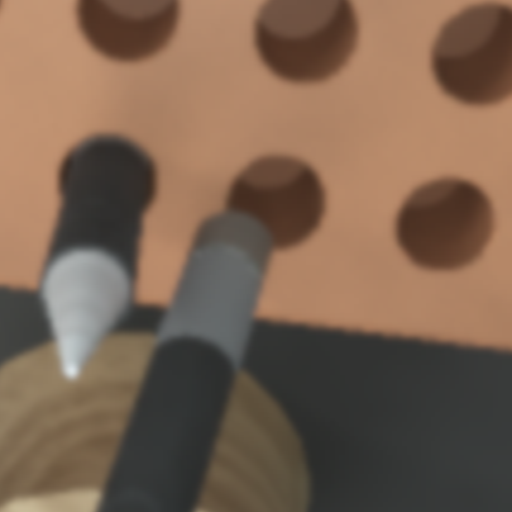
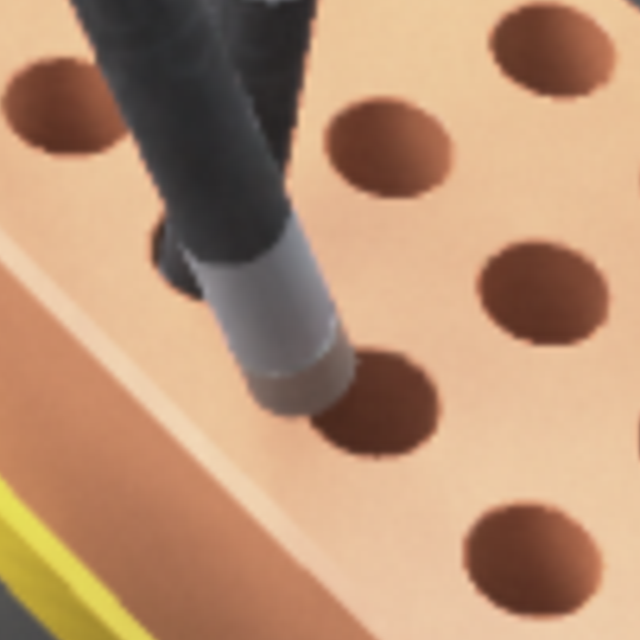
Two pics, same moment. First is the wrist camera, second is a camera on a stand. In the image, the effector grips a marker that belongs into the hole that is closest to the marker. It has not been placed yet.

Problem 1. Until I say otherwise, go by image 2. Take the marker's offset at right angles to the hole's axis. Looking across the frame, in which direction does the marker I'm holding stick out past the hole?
To the left.

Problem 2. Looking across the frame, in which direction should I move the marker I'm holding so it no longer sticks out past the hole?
To the right.

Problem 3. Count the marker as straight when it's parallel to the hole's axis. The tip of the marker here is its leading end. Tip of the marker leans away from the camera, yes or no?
Yes

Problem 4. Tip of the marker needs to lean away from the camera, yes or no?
No

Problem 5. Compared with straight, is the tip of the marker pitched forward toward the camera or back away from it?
The tip is pitched back away from the camera.

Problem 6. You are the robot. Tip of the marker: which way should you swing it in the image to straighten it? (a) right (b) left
b
